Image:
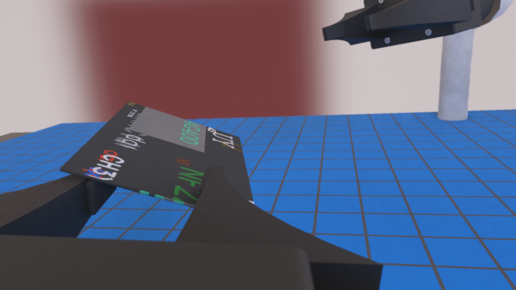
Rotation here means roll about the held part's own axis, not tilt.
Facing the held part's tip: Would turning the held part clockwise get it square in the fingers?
yes
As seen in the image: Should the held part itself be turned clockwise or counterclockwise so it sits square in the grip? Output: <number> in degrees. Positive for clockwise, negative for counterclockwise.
-18
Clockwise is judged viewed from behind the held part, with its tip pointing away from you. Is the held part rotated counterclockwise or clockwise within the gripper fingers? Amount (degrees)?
18° clockwise
